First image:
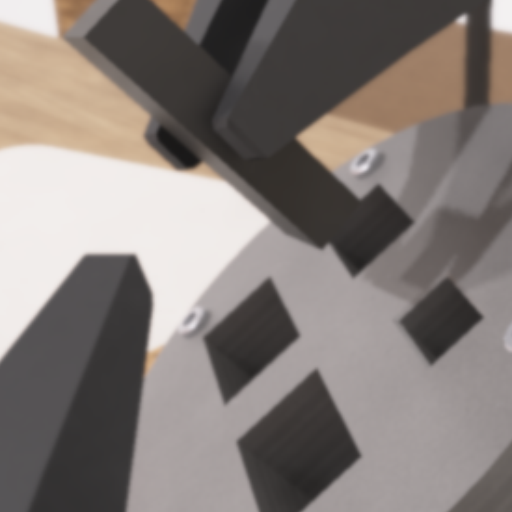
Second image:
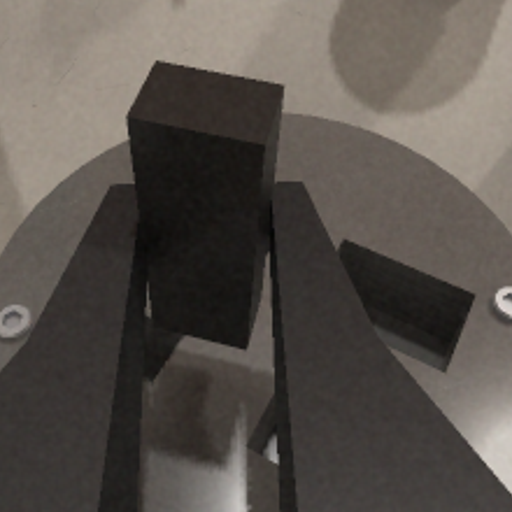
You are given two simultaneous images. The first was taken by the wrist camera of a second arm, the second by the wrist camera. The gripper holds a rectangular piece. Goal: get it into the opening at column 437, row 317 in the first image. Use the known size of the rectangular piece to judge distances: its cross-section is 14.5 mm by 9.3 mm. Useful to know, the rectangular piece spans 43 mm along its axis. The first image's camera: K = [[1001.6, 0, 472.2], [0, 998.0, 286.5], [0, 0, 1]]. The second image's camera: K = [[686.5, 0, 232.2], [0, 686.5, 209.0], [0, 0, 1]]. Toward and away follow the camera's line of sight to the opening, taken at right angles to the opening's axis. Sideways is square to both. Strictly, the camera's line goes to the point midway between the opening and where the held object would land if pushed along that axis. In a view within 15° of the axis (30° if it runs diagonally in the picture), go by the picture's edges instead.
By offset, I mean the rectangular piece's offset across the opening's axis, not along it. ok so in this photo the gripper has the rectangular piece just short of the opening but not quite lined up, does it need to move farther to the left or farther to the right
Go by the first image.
farther to the right

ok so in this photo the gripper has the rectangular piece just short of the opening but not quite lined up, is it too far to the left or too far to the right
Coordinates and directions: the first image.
too far to the left

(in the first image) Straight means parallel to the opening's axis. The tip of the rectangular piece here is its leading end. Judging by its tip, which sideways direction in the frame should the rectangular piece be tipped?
Left

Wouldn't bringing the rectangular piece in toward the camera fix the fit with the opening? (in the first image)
Yes

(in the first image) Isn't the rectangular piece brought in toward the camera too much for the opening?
No

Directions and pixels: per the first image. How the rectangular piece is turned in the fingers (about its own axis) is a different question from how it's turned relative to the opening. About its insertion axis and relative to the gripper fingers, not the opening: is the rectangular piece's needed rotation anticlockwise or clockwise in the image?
anticlockwise

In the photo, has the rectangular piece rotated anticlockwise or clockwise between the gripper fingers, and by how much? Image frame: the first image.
It has rotated 15° clockwise between the fingers.

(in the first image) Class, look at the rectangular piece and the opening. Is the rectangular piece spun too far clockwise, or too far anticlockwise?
anticlockwise

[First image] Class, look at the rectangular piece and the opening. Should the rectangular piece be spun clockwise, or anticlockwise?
clockwise

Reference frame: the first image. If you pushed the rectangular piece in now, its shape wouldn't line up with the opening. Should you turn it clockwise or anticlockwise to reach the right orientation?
Turn it clockwise.
